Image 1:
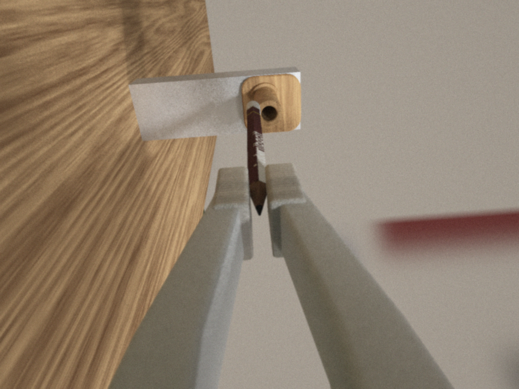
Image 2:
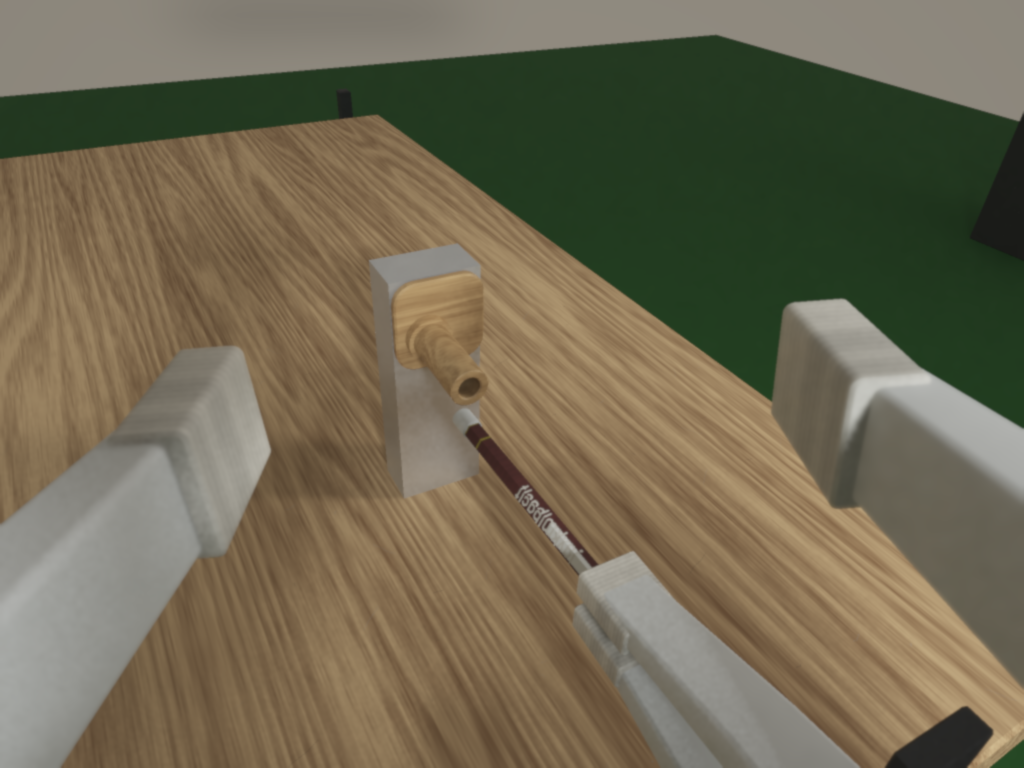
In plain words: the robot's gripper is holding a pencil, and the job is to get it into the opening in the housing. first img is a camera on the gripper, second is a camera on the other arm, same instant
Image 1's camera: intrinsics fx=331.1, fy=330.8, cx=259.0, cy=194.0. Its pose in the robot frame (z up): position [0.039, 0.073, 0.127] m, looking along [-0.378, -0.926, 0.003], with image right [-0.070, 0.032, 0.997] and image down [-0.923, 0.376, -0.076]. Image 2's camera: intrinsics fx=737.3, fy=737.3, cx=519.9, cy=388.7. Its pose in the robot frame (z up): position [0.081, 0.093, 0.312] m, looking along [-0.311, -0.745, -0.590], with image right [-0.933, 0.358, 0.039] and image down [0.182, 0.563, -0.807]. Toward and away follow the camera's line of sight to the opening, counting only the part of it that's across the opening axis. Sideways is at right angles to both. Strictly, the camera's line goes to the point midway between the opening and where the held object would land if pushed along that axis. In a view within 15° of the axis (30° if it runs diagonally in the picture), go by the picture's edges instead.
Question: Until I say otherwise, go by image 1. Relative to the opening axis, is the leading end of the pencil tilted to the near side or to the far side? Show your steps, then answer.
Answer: If it were straight, the pencil would be seen about 15° from end-on
It's seen about 17° from end-on
Its rear end leans 17 - 15 = 2° to the far side, so its leading end points to the near side
Answer: Near side
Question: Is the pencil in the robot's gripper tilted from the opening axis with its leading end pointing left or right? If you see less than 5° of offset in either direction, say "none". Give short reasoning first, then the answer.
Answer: Leading end at (253, 107)
50 mm back along its center line: (255, 139)
If it were straight, that would be at (255, 135)
The difference has a component of 1.3 px left
At about 2.12 px/mm, that's 1.3 / 2.12 = 0.6 mm
Its rear end leans asin(0.6 / 50) = 1° that way, so its leading end points right
Answer: none
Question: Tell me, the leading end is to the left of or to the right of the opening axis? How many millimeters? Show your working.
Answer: Leading end at (253, 107), opening at (269, 113)
Gap along the axis ≈ 3.1 mm
Pushed straight in, it lands at (252, 105)
Its miss has a component of 14.7 px left
Scale that way ≈ 1.63 px/mm
Offset = 14.7 / 1.63 = 9.0 mm
Answer: 9.0 mm left
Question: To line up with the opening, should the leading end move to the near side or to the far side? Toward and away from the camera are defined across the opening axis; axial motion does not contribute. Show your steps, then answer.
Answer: Image 1: leading end at (253, 107), opening at (269, 113)
Image 2: leading end at (460, 415), opening at (470, 388)
Let g be the gap along the axis, d the offset away from image 1's camera, and s the offset to the right in image 1
s ≈ -9.0 mm
In image 1 it looks -6.1 mm out along the axis: 0.28 g + 0.96 d + 0.07 s = -6.1
In image 2 it looks 6.1 mm out along the axis: 0.68 g + 0.3 d - 0.66 s = 6.1
Solving: g = 3.2 mm, d = -6.6 mm
Answer: Far side
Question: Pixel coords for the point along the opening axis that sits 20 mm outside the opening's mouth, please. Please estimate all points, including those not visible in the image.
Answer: (271, 123)
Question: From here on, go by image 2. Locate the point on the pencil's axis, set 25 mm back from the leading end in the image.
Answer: (490, 452)
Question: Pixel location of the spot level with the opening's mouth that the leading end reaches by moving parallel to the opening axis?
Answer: (457, 411)
